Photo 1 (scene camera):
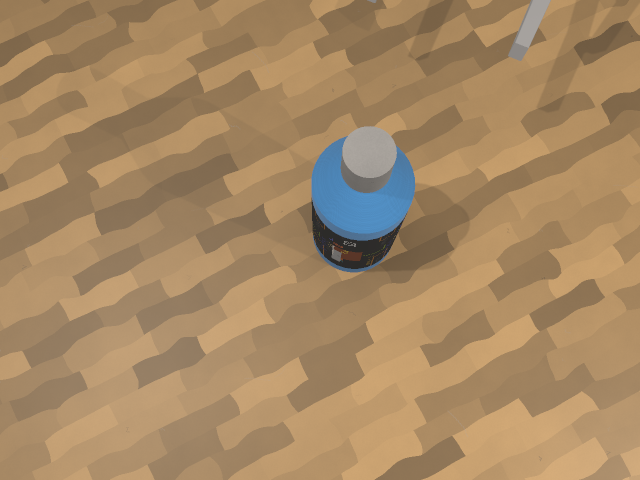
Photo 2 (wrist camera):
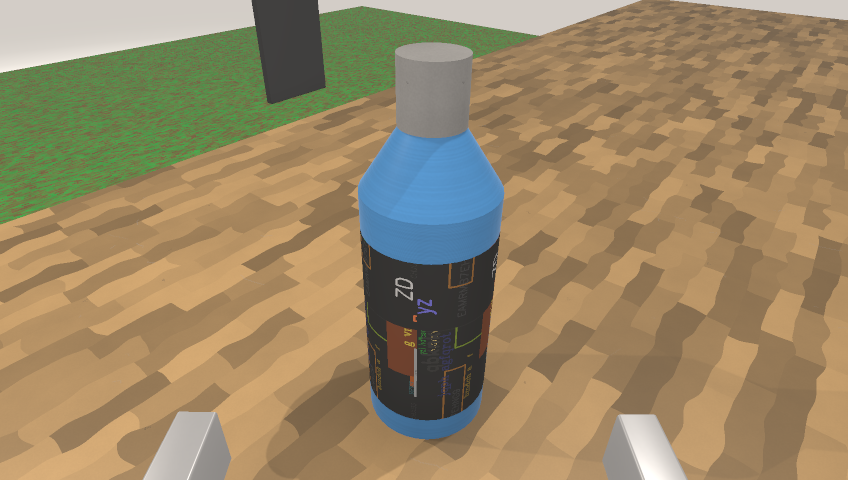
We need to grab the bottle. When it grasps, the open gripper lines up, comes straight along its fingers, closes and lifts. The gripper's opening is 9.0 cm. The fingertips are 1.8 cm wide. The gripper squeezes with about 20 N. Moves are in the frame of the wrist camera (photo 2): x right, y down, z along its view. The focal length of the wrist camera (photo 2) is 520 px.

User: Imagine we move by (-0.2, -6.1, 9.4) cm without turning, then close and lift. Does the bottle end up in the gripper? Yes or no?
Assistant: Yes
